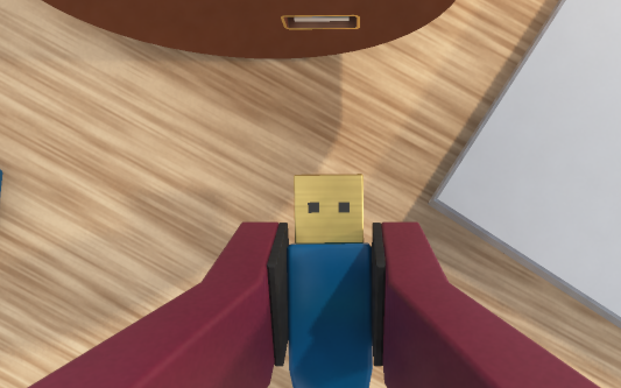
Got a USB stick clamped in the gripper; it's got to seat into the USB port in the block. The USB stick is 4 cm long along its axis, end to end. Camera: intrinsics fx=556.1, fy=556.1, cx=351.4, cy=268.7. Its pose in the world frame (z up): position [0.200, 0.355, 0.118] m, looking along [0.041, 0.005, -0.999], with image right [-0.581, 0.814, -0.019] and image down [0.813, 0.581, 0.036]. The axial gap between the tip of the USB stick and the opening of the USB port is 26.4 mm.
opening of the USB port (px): (321, 22)
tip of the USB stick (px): (328, 175)
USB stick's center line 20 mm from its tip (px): (330, 288)
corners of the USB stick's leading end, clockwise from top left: (293, 174), (363, 173), (362, 175), (295, 176)
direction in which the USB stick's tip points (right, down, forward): [-0.01, -1.00, -0.09]
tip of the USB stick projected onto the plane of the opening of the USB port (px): (329, 22)
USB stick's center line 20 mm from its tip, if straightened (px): (328, 288)
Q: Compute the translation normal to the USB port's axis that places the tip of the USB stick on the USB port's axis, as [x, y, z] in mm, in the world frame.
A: [0.8, -1.1, 0.0]
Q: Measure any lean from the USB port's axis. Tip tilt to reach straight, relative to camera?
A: 3° away from the camera.
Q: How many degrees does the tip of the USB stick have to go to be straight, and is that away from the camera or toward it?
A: 3°, away from the camera
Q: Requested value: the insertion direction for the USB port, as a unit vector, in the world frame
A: [-0.82, -0.58, 0.00]
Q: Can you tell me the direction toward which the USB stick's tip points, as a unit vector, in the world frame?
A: [-0.81, -0.59, 0.06]
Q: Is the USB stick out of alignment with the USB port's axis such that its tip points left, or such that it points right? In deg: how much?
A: 1 degree left
